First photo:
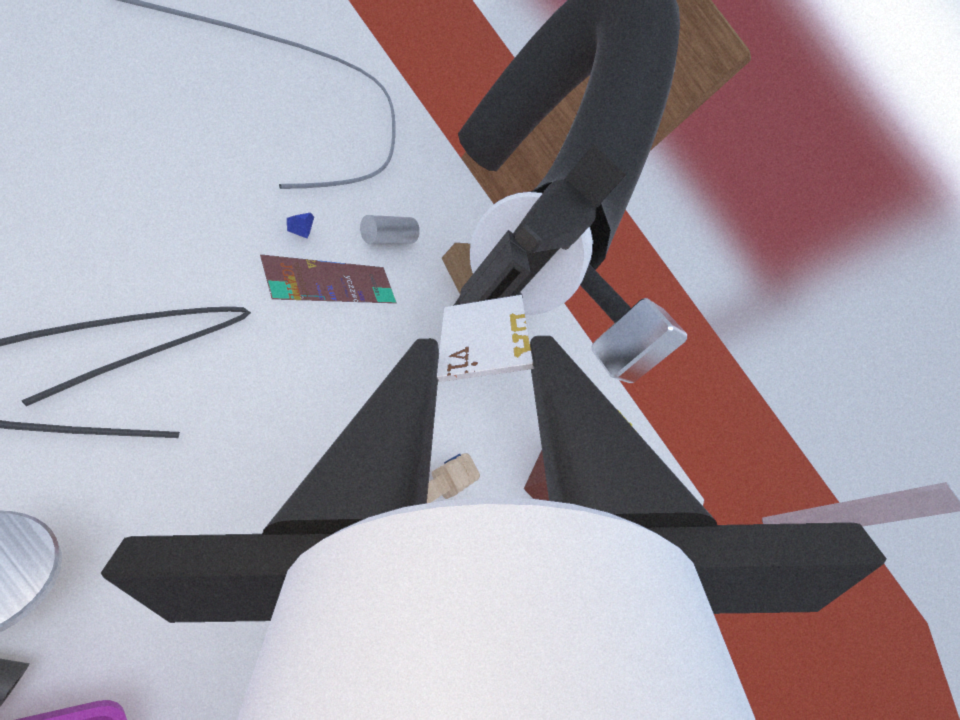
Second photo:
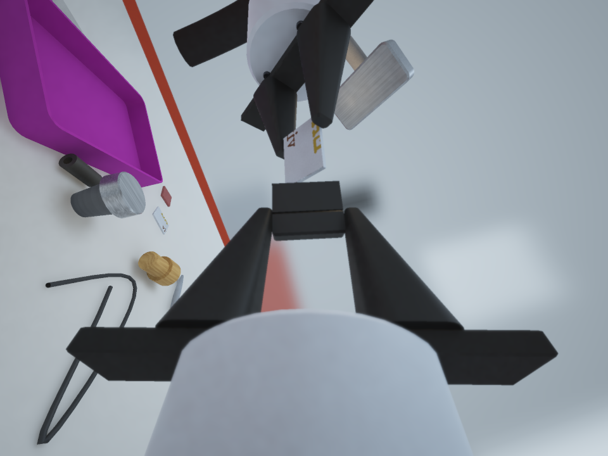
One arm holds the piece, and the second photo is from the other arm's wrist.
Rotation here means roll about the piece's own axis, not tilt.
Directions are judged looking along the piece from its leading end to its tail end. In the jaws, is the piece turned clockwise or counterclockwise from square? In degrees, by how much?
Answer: 9 degrees clockwise

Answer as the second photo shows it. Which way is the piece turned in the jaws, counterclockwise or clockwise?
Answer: clockwise
